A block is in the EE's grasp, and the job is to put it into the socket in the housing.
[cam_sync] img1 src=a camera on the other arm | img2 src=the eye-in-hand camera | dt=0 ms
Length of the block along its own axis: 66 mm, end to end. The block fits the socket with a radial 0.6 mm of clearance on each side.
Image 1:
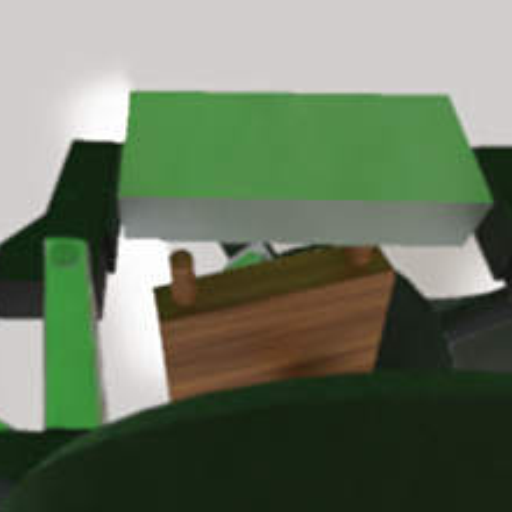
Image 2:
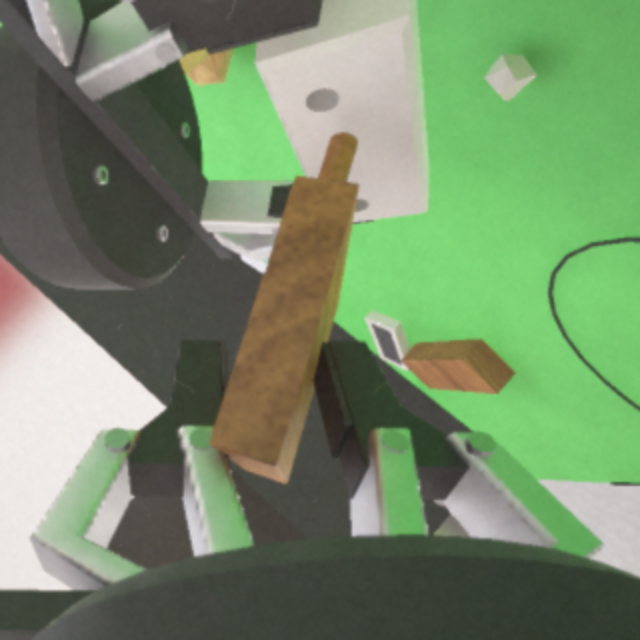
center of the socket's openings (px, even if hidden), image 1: (279, 205)
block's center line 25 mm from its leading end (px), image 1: (271, 306)
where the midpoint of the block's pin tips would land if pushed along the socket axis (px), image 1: (280, 207)
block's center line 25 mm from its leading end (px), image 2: (309, 295)

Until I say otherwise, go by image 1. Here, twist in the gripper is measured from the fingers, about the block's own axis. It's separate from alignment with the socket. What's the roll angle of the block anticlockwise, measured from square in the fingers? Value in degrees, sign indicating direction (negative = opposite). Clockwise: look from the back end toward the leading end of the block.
14.5
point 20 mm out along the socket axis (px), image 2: (337, 235)
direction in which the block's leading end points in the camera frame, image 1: [-0.08, -0.78, -0.62]
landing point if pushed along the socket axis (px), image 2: (339, 160)

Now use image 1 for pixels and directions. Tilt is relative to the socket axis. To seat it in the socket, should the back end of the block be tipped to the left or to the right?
left

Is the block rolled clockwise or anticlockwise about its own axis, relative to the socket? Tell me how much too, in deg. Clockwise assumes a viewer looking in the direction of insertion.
13.9° clockwise

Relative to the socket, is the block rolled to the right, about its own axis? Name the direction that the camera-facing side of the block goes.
yes

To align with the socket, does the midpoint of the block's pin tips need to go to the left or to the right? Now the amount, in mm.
0.4 mm left
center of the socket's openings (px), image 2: (341, 160)
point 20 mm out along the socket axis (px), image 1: (267, 256)

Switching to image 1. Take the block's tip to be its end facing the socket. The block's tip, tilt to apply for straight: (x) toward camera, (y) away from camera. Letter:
x

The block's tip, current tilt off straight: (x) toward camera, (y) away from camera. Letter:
y
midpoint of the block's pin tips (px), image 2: (337, 201)
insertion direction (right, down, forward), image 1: [-0.01, -0.65, -0.76]
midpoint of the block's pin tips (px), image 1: (274, 236)
